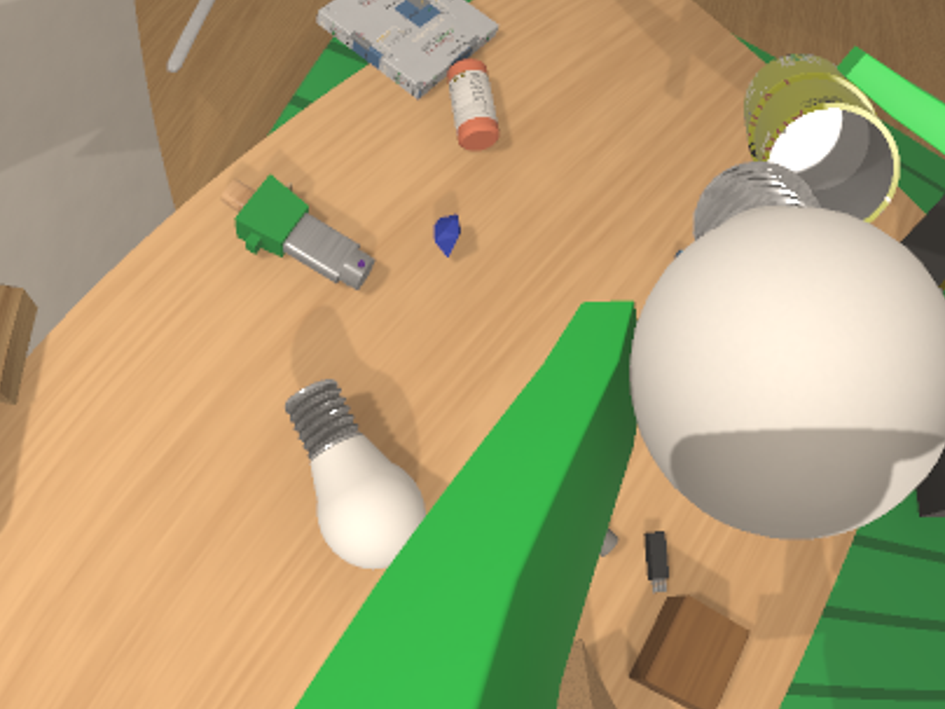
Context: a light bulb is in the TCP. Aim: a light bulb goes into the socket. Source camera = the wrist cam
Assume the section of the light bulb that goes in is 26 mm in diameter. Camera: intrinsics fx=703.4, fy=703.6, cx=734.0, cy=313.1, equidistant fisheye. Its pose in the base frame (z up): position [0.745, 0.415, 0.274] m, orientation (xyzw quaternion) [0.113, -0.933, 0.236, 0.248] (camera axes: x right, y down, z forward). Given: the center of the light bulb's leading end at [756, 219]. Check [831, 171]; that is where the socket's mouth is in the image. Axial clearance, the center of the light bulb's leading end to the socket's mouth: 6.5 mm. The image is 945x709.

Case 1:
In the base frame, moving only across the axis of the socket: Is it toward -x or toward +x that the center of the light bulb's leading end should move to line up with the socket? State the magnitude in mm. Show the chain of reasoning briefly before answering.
Move to the right ≈ 17.5 mm, along [-0.67, -0.26, 0.70]
Move further from the camera ≈ -2.9 mm, along [-0.72, 0.45, -0.52]
x: 17.5 × -0.67 + -2.9 × -0.72 = -9.6 mm
Answer: 9.6 mm -x
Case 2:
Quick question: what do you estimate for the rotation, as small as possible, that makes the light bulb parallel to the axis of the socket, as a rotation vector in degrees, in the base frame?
[-1, 1, -2]
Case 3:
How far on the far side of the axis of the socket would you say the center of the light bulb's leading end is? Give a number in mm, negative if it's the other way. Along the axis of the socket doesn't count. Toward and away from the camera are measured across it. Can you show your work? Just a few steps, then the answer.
Leading end at [756, 219], socket at [831, 171]
Gap along the axis ≈ 6.5 mm
Pushed straight in, it lands at [754, 207]
Its miss has a component of 13.2 px further from the camera
Scale that way ≈ 4.49 px/mm
Offset = 13.2 / 4.49 = 2.9 mm
Answer: +2.9
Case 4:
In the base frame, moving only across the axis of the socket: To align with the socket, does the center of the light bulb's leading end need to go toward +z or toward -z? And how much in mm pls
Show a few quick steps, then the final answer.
Move to the right ≈ 17.5 mm, along [-0.67, -0.26, 0.70]
Move further from the camera ≈ -2.9 mm, along [-0.72, 0.45, -0.52]
z: 17.5 × 0.7 + -2.9 × -0.52 = 13.8 mm
Answer: 13.8 mm +z
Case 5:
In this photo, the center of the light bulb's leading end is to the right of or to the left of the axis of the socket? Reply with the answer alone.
Left
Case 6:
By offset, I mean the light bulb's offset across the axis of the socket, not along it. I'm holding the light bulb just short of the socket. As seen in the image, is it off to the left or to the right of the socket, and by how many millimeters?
To the left, 17.5 mm
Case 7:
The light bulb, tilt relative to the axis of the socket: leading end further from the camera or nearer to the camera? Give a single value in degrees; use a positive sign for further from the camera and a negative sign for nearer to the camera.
-1
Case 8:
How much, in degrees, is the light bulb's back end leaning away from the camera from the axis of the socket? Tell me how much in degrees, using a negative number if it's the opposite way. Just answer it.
+1
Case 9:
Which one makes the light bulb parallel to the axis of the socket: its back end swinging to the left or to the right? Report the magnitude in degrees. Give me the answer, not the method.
2 degrees left
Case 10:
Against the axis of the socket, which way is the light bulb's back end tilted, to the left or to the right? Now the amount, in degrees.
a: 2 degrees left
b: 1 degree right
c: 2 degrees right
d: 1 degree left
c
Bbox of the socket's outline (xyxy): [767, 109, 893, 230]
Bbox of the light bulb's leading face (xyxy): [698, 163, 813, 271]
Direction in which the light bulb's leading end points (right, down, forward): [-0.07, -0.50, 0.86]
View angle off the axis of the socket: 20 degrees
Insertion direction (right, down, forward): [-0.02, -0.49, 0.87]
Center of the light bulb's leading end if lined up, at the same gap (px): [836, 181]
